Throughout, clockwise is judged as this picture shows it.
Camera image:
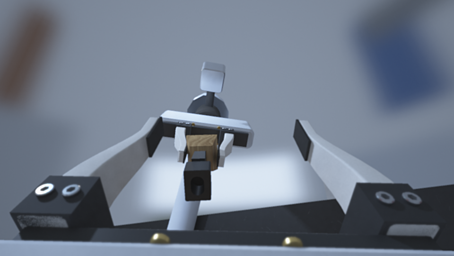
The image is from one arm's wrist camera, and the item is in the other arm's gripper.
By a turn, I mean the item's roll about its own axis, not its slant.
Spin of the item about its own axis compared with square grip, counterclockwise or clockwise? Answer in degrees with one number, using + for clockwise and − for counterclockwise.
-9
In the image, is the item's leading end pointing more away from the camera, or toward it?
toward
